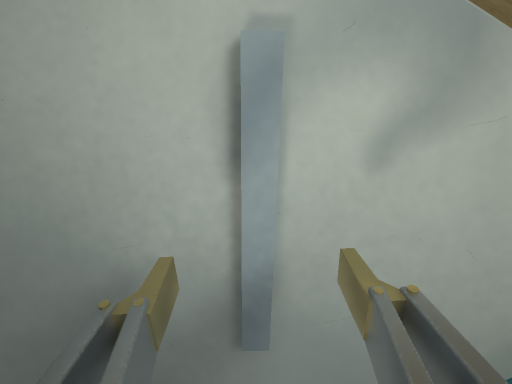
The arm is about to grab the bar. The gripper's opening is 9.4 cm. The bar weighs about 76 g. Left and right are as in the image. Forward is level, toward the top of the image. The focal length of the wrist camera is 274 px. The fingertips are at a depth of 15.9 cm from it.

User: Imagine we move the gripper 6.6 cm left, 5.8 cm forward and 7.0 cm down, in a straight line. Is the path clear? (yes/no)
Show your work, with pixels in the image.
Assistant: Path of the gripper's tip: (257, 269) to (165, 145)
Height above the table: 6.3 cm to -0.8 cm
After 8.1 cm, a finger hits the bar at (265, 154).
Answer: no
